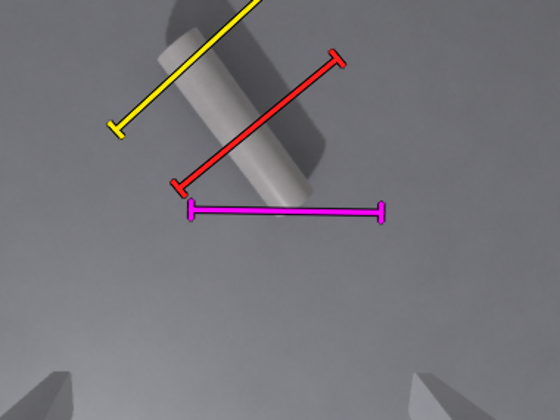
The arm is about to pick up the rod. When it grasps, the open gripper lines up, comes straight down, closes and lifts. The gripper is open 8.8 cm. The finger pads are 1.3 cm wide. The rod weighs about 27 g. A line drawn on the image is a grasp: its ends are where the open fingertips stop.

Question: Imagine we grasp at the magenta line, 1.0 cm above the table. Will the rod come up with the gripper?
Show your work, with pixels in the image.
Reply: Open fingertips: (191, 209) and (381, 212)
Way in: clear.
The fingers overlap it by 1.1 cm from their tips.
They meet a corner or a slope.
That's too steep for friction to hold.
Answer: No.
